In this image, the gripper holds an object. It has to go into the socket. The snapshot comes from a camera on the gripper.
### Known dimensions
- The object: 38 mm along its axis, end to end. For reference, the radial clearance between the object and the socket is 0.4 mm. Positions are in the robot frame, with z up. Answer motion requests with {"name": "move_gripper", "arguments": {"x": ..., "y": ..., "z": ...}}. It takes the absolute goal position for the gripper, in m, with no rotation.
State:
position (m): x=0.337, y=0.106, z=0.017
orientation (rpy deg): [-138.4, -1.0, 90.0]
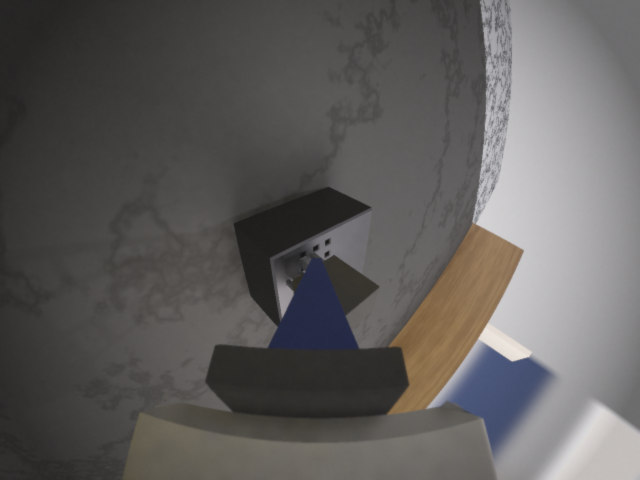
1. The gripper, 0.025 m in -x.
{"name": "move_gripper", "arguments": {"x": 0.312, "y": 0.106, "z": 0.017}}
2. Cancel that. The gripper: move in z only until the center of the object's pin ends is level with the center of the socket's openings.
{"name": "move_gripper", "arguments": {"x": 0.337, "y": 0.106, "z": 0.016}}
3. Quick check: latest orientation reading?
[-138.4, -1.0, 90.0]
